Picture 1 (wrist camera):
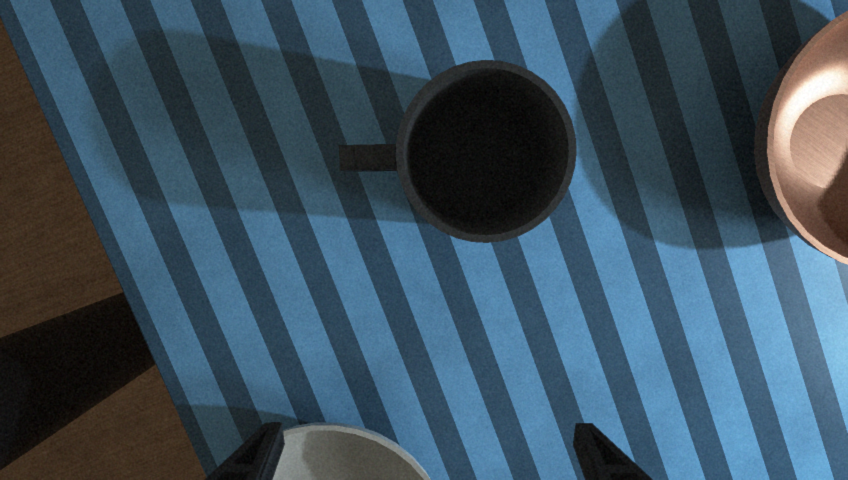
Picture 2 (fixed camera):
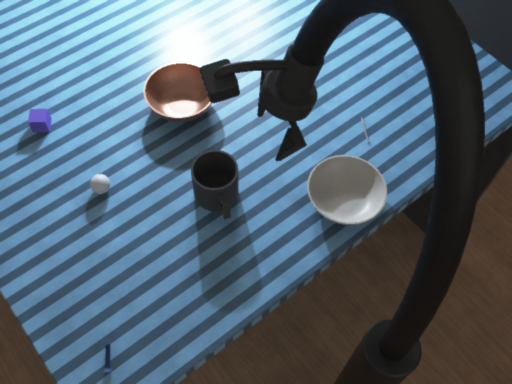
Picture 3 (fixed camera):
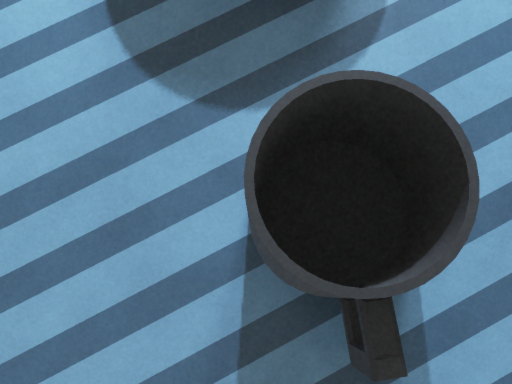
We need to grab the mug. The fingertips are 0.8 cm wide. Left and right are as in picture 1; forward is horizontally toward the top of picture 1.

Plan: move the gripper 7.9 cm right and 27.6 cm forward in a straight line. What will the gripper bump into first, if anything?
Nothing
